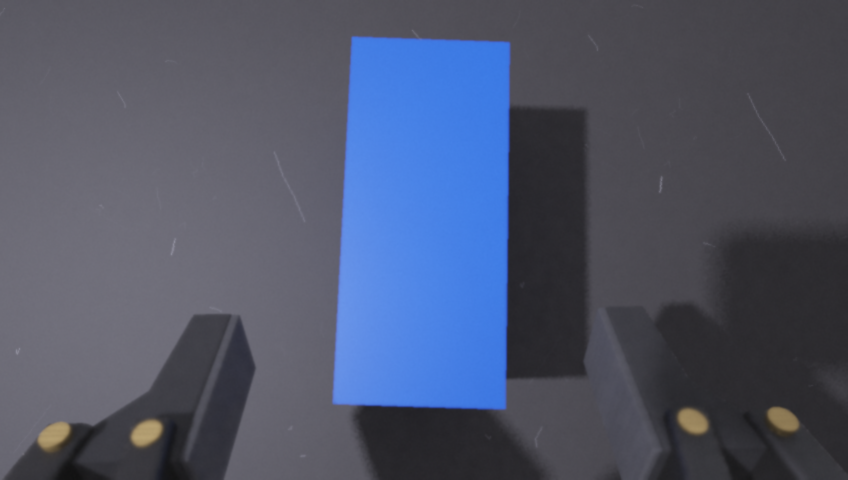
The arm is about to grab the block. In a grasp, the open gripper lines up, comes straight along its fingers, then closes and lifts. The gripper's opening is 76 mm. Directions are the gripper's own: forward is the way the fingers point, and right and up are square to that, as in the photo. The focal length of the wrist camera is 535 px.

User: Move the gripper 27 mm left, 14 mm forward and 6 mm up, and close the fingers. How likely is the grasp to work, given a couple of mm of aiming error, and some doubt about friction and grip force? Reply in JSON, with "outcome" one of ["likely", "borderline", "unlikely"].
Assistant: {"outcome": "unlikely"}

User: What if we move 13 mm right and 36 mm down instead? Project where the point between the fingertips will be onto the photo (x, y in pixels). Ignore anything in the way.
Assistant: (470, 430)

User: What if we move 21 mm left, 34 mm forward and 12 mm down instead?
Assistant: (346, 280)

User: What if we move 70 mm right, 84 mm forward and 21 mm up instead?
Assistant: (632, 94)

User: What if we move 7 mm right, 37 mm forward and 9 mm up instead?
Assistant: (443, 209)
